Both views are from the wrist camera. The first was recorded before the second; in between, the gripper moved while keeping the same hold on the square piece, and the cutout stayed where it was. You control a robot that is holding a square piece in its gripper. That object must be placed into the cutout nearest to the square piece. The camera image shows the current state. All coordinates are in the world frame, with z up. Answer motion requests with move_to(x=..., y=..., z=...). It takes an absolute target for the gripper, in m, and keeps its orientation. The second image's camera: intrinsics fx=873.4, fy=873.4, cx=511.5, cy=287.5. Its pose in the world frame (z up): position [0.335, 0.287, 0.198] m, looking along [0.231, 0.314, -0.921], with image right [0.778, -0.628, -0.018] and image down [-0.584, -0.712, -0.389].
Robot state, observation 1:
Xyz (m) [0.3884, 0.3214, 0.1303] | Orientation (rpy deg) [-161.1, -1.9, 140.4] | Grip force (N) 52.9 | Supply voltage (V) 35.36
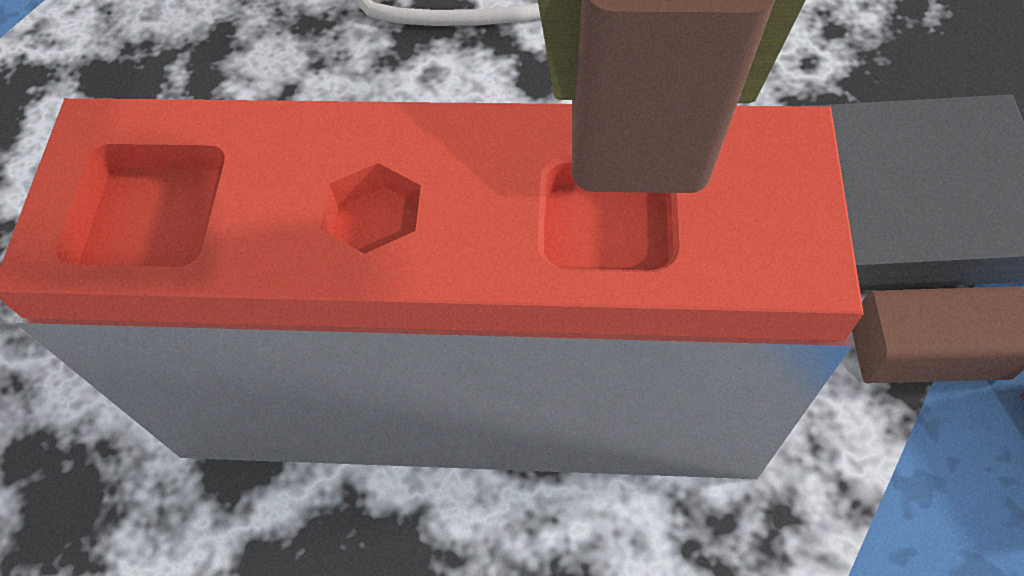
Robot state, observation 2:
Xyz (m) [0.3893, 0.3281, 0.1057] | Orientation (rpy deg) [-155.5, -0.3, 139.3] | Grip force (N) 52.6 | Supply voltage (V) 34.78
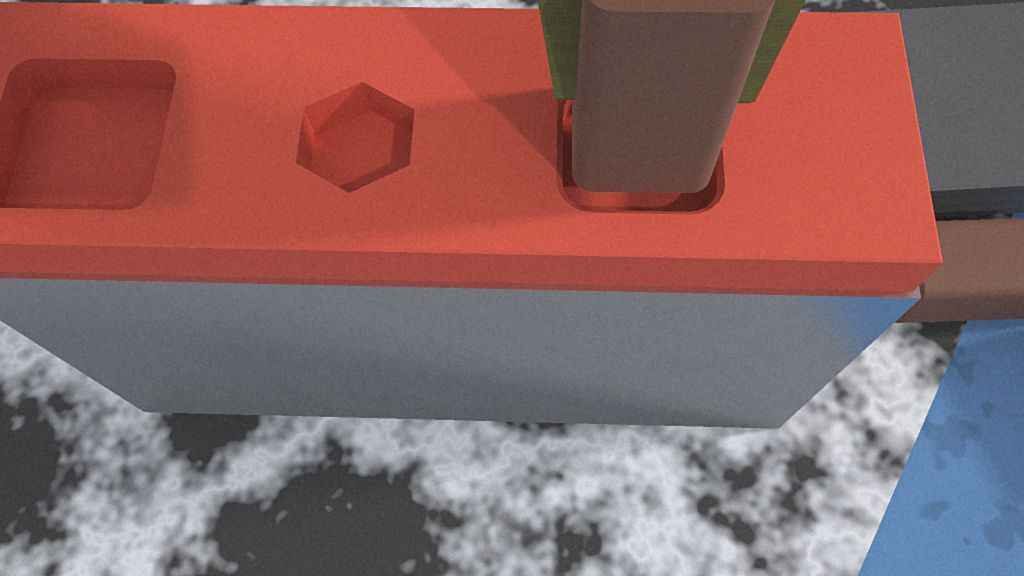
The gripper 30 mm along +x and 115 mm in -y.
move_to(x=0.4193, y=0.2131, z=0.1057)

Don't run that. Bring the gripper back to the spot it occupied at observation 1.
move_to(x=0.3884, y=0.3214, z=0.1303)

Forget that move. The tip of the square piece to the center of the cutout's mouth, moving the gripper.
move_to(x=0.3893, y=0.3279, z=0.1040)
